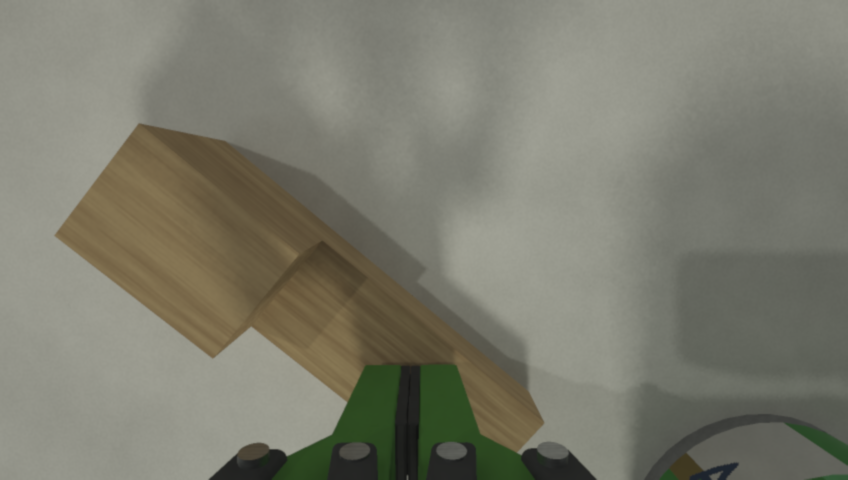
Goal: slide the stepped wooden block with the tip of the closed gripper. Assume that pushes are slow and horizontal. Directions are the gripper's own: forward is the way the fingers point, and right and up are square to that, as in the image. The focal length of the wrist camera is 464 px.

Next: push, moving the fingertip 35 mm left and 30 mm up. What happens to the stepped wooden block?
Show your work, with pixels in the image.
The push goes from (411, 392) to (257, 270).
In the image, it goes mostly left.
The center of mass is at (309, 296). Projected to the push's height, it's at (300, 305).
The push's line passes through the center of mass.
Pushing left, through the center of mass, slides it with almost no turn.
Answer: It slides along with almost no turn.

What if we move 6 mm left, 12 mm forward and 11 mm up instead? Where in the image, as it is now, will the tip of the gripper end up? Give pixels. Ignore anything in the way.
(387, 331)

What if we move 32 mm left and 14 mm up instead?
(273, 335)

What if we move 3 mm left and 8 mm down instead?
(398, 424)

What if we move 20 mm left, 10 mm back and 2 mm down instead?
(317, 423)

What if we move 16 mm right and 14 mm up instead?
(479, 336)

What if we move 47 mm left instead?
(213, 393)
